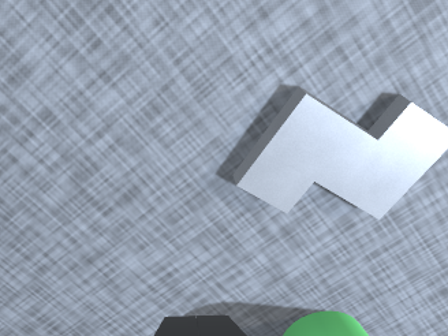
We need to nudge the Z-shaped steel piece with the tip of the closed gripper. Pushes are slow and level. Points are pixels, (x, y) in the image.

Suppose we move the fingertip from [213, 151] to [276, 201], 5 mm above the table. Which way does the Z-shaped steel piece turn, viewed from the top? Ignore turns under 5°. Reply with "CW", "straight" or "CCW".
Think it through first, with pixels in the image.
In the image, it goes mostly right.
The center of mass is at [341, 156].
The push's line passes below the center of mass.
Pushing right, below the center of mass, turns it counterclockwise.
Answer: CCW
